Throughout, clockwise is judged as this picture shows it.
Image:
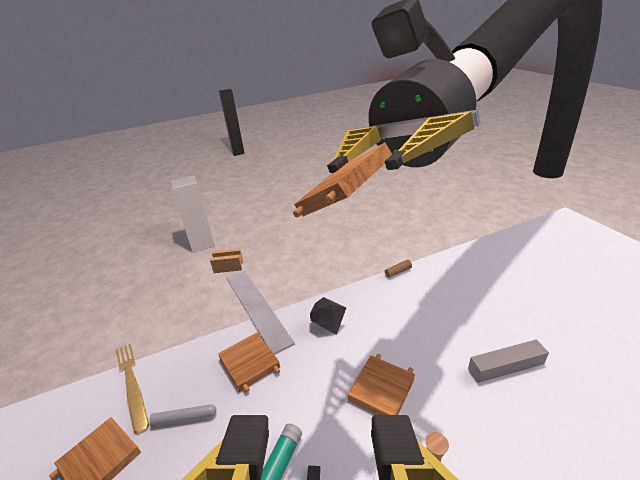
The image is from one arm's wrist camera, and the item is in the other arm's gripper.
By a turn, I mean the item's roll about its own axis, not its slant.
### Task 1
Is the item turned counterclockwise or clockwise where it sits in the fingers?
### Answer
counterclockwise
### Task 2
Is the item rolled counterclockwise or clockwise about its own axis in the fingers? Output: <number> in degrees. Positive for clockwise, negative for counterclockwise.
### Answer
-18
